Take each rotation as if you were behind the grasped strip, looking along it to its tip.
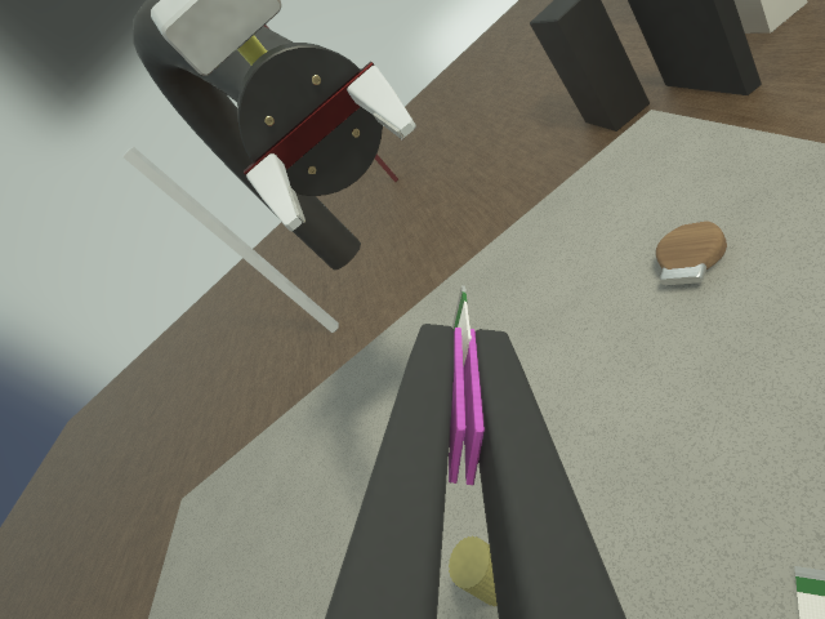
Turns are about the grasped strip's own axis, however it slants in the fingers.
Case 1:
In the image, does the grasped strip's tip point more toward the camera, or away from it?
away

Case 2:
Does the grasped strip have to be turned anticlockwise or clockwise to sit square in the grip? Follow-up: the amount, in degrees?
anticlockwise, 5.0 degrees
